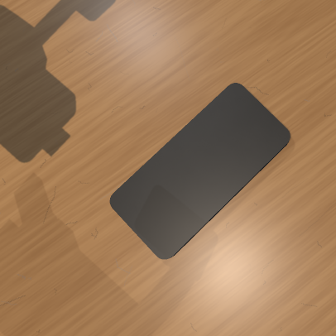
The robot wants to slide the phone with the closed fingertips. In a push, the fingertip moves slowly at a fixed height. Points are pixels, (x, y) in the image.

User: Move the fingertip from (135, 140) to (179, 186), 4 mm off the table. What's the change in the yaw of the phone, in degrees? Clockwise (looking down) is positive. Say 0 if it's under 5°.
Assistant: -21
